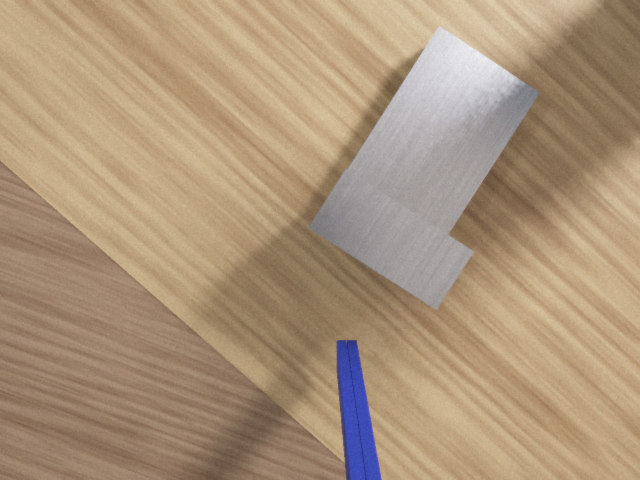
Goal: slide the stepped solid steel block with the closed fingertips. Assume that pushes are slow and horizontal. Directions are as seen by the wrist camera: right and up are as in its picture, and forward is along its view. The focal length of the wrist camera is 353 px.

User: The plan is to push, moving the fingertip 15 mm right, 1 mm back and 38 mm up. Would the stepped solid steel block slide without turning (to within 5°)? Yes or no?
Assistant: Yes

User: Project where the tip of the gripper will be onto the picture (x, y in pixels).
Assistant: (388, 245)

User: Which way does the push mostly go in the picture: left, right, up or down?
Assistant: up

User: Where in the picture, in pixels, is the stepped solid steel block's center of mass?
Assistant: (408, 186)

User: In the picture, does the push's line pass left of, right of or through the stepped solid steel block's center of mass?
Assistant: Through it

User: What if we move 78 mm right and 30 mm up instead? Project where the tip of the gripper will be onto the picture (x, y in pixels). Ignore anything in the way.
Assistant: (566, 269)

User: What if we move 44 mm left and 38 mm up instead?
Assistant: (222, 247)

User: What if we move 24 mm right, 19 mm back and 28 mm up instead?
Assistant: (430, 282)

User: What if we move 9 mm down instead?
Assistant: (346, 380)

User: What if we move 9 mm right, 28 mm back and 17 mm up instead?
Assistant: (386, 324)

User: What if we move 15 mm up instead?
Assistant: (346, 311)
